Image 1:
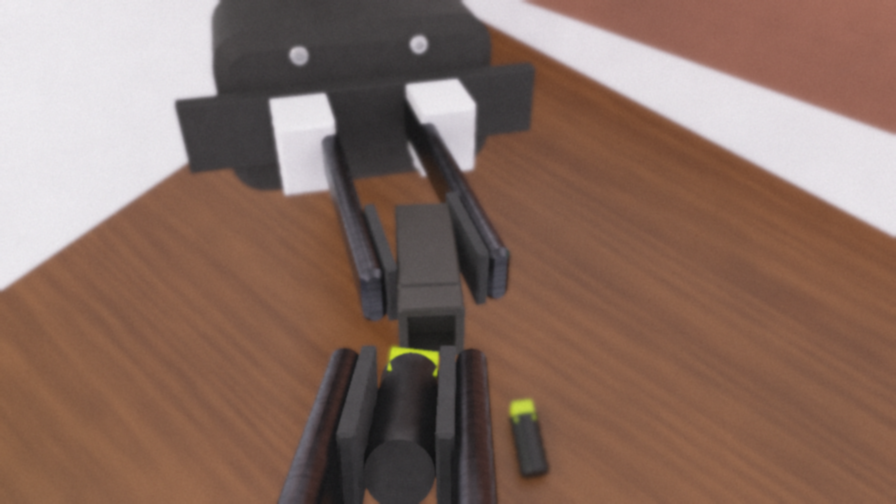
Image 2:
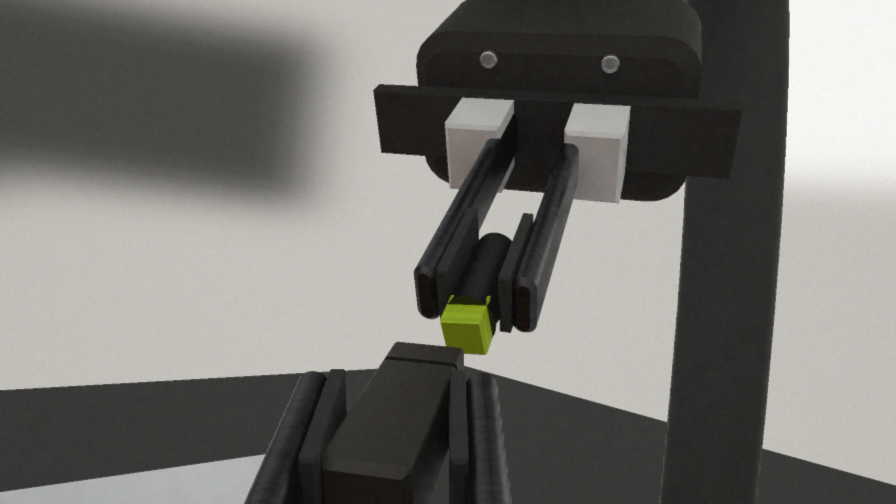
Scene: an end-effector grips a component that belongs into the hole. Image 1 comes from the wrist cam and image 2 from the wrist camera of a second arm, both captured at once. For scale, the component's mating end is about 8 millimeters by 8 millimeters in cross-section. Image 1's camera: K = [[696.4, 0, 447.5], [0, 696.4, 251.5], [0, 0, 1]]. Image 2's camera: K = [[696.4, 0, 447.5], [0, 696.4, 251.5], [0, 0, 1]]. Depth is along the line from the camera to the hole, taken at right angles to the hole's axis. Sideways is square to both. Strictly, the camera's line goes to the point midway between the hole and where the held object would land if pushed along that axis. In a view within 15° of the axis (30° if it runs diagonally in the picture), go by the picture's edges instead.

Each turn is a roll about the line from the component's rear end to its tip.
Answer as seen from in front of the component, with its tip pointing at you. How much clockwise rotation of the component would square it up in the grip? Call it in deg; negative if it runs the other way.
7

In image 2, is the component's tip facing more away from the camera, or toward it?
Toward

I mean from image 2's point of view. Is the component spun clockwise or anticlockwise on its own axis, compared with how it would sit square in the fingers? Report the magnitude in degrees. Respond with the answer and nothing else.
7 degrees anticlockwise

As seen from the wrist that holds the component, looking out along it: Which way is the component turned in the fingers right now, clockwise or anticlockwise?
Clockwise

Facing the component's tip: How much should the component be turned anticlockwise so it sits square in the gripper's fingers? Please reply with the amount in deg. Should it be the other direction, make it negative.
-7
